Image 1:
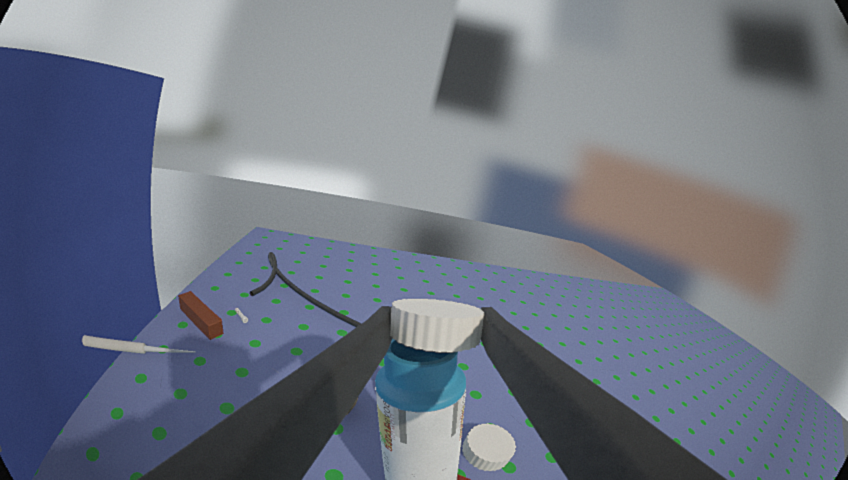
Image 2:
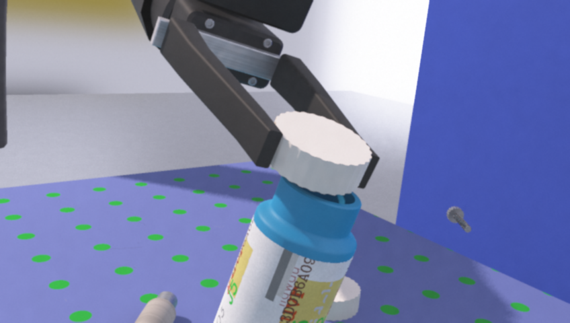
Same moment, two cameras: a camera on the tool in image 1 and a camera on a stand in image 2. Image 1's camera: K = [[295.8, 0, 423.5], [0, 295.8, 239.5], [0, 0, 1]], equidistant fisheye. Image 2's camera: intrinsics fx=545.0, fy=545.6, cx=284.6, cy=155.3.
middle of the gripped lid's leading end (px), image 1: (435, 336)
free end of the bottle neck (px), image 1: (420, 346)
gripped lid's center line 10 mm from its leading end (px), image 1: (437, 312)
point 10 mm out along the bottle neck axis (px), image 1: (420, 325)
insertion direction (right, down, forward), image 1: [0.00, 0.99, 0.13]
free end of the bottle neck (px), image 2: (322, 187)
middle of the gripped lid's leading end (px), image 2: (311, 165)
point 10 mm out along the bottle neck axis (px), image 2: (332, 162)
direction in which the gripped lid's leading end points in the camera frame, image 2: [-0.32, 0.84, 0.44]
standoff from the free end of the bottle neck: 6.4 mm
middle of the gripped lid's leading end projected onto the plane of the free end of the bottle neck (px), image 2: (305, 181)
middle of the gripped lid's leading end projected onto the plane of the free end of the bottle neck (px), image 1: (434, 350)

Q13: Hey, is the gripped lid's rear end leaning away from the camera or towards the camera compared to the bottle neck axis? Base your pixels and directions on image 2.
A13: towards

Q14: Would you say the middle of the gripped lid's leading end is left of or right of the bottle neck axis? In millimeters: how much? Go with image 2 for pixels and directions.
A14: left, 6.6 mm

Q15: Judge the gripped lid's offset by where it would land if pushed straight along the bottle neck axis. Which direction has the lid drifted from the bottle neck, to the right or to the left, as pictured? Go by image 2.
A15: It has drifted to the left.

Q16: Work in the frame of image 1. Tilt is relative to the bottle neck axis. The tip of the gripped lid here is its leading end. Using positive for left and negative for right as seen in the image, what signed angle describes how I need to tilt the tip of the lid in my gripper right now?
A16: -5°

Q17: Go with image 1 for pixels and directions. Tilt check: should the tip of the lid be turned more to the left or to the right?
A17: right
